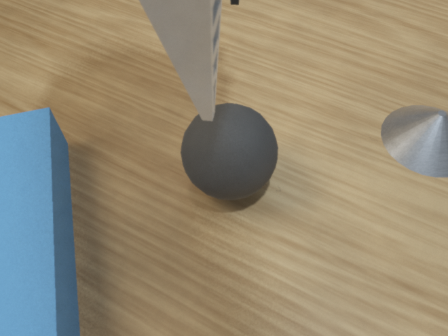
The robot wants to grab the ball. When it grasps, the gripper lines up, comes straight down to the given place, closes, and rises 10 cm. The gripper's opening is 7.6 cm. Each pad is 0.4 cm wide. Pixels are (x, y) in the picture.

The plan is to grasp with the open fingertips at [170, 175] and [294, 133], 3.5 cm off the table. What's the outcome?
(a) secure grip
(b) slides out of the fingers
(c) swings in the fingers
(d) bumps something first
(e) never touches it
a
